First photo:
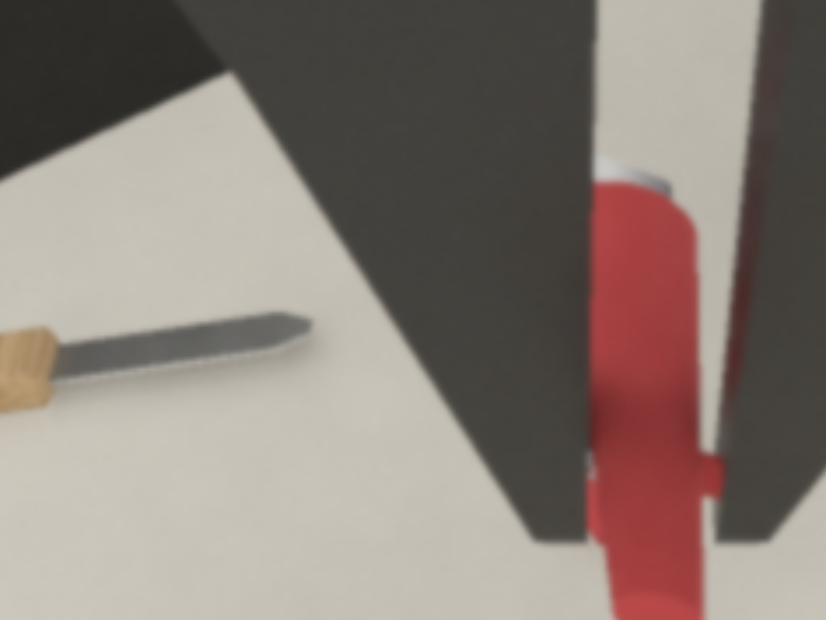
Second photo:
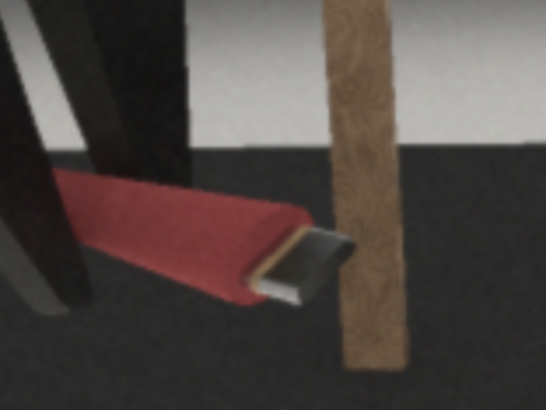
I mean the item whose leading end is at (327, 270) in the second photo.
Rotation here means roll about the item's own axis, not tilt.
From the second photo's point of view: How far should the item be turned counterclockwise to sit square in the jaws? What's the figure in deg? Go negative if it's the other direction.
-21
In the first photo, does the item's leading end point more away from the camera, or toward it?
Away
